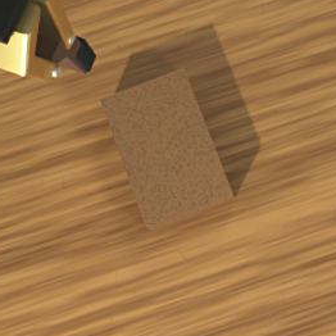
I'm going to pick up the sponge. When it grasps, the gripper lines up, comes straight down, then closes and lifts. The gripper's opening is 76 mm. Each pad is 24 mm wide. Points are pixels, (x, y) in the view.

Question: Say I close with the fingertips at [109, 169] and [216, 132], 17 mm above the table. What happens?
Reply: It's held firmly, and lifts cleanly.
